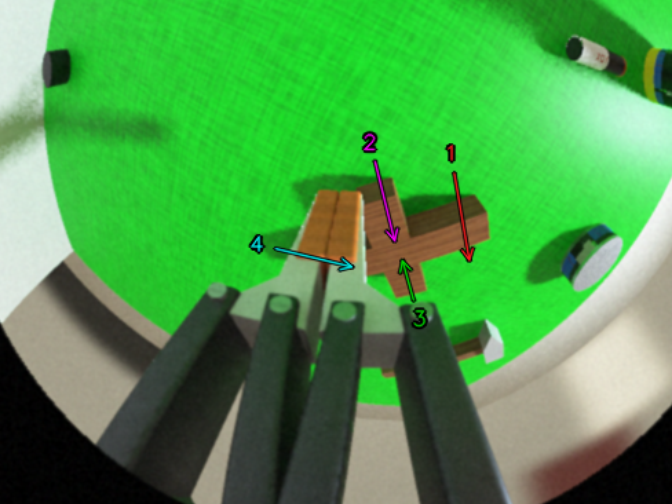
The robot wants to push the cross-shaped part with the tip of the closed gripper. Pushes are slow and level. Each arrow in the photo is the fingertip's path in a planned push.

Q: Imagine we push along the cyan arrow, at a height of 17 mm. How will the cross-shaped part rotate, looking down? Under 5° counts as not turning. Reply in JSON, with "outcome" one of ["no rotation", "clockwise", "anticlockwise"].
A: {"outcome": "anticlockwise"}

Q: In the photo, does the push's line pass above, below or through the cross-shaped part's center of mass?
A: Below it

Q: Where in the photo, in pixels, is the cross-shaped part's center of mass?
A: (394, 244)

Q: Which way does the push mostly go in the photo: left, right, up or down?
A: right
